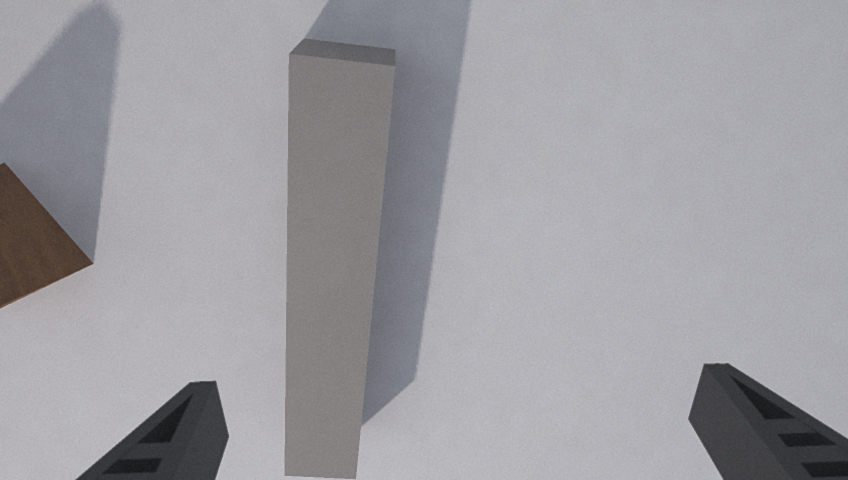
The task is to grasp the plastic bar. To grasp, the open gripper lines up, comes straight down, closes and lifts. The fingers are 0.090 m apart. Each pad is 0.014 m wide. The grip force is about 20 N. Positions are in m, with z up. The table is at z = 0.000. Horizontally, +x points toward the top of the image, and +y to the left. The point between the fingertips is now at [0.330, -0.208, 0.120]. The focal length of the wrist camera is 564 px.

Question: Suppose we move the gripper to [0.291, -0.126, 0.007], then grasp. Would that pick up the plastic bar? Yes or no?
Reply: No
